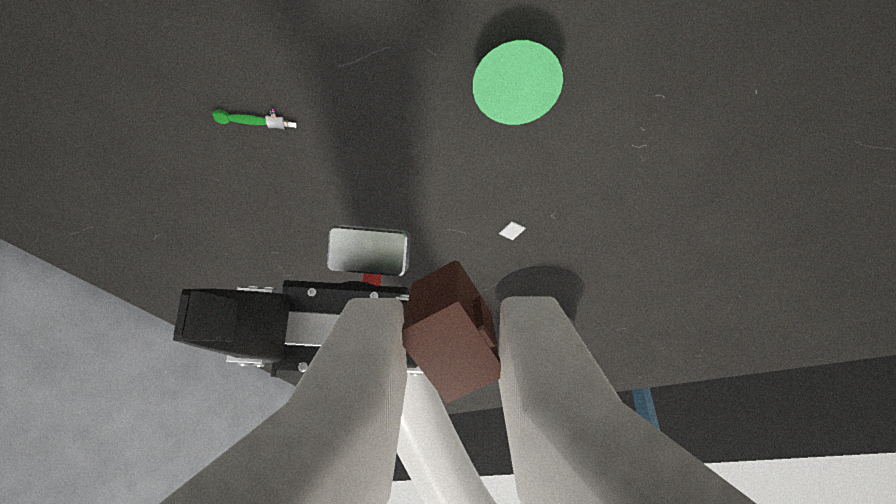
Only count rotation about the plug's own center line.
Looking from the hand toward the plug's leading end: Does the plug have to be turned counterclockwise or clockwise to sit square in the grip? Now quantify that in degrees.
clockwise, 30.3°
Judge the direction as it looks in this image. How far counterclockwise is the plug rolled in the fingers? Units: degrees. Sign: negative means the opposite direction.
30.3
